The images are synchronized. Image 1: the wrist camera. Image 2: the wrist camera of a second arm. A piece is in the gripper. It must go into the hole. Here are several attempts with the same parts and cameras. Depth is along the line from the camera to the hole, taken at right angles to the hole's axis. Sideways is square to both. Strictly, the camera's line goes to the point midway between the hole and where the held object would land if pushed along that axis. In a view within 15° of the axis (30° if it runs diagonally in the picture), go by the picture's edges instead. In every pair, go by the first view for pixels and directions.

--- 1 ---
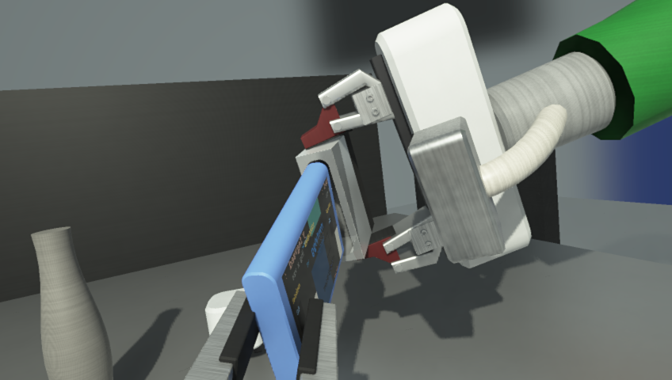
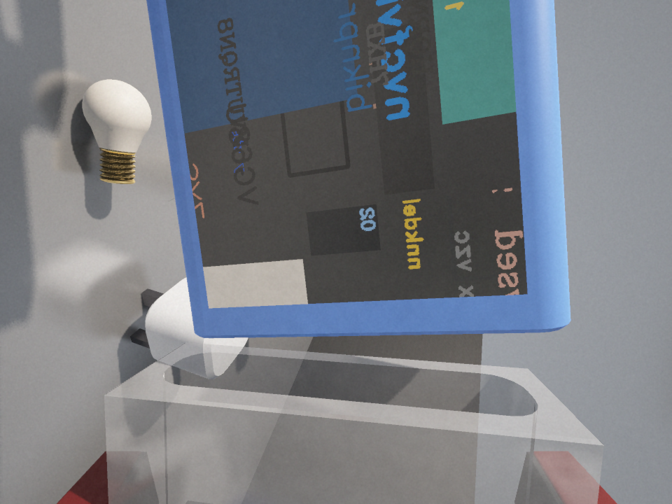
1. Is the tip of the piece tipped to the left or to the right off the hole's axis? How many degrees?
Left, 5°
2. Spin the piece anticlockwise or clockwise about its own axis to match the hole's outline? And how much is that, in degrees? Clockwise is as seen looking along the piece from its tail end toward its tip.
Anticlockwise, 8°
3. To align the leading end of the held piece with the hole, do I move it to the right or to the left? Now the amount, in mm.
Right, 1.7 mm
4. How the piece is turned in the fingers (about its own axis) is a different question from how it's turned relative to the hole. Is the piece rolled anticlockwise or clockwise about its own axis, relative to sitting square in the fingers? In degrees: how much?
Anticlockwise, 18°
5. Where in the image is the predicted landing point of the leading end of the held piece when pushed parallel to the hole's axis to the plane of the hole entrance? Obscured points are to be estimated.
(329, 205)

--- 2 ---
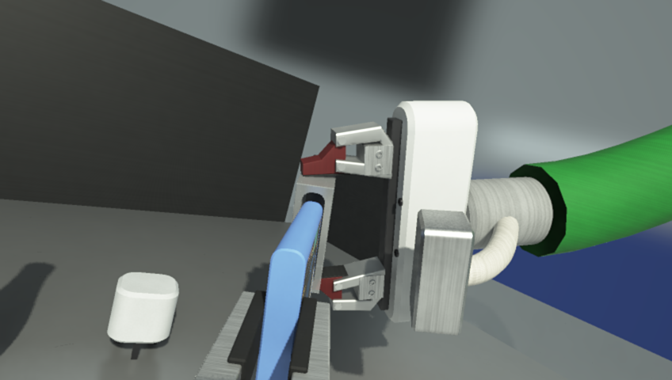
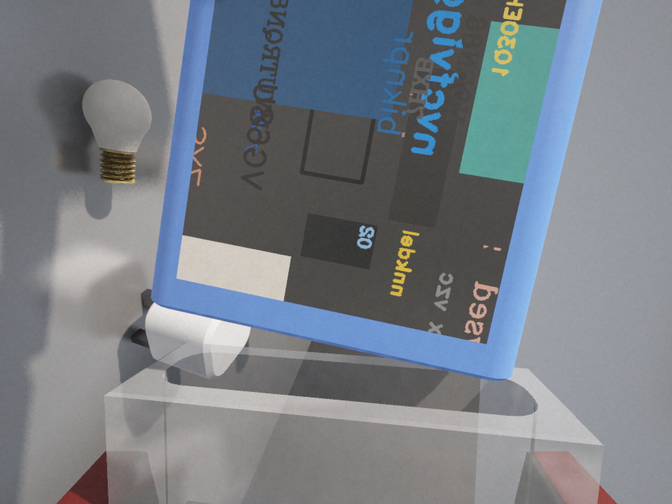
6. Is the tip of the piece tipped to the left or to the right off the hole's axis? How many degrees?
Right, 2°
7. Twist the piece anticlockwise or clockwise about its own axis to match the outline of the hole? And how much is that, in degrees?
0°
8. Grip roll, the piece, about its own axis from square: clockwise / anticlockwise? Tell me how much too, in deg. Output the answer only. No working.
0°
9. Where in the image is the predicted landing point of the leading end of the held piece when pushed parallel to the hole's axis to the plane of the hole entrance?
(307, 245)

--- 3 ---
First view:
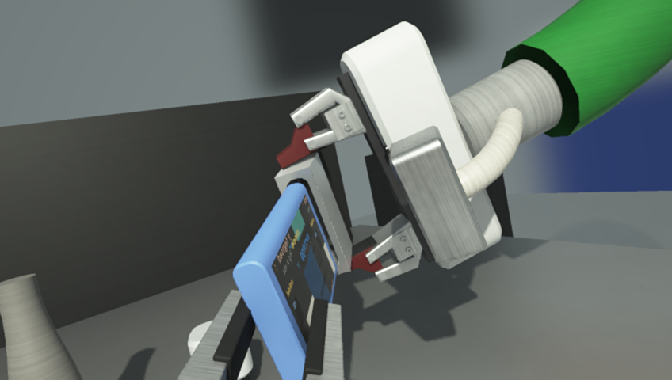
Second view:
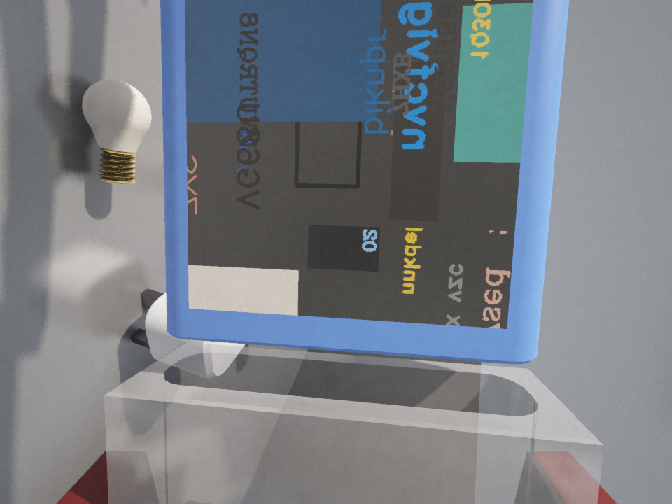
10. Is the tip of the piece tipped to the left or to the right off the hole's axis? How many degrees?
0°
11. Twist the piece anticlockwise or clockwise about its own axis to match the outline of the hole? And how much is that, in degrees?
0°
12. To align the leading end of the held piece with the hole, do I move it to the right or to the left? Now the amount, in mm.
0.0 mm
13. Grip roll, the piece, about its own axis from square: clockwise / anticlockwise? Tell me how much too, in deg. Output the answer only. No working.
Anticlockwise, 28°
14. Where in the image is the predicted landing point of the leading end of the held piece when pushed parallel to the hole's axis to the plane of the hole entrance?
(313, 226)
